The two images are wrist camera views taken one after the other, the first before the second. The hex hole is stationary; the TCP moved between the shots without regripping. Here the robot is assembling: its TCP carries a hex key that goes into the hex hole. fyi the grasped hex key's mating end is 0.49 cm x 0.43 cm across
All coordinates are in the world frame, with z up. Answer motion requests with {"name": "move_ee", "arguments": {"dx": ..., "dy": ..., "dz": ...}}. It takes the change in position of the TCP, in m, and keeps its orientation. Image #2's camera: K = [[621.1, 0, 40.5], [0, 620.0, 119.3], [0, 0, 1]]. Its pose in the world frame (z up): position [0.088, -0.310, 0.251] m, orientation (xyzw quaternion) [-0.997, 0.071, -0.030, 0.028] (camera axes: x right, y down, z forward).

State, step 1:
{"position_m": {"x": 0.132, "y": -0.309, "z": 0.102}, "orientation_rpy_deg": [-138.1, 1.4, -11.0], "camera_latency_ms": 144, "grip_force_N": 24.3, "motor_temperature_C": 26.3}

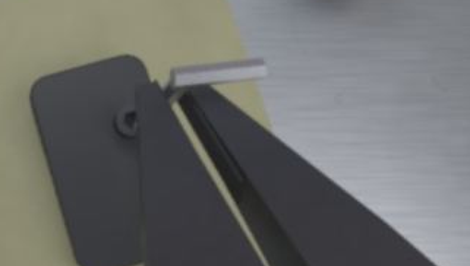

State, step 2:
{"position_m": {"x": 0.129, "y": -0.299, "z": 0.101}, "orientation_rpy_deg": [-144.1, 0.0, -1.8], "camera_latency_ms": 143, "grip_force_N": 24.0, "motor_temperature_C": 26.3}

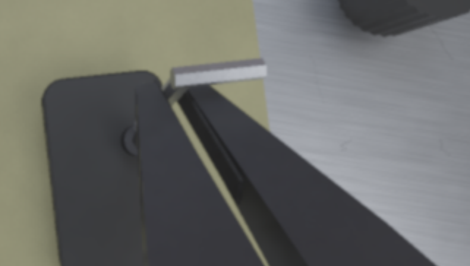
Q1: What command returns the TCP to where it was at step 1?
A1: {"name": "move_ee", "arguments": {"dx": 0.003, "dy": -0.010, "dz": 0.001}}
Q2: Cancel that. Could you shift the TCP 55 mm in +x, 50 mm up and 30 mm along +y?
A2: {"name": "move_ee", "arguments": {"dx": 0.055, "dy": 0.030, "dz": 0.050}}
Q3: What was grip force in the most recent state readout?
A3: 24.0 N
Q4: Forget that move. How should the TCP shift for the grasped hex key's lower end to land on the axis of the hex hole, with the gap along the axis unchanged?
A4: {"name": "move_ee", "arguments": {"dx": 0.000, "dy": -0.004, "dz": 0.000}}
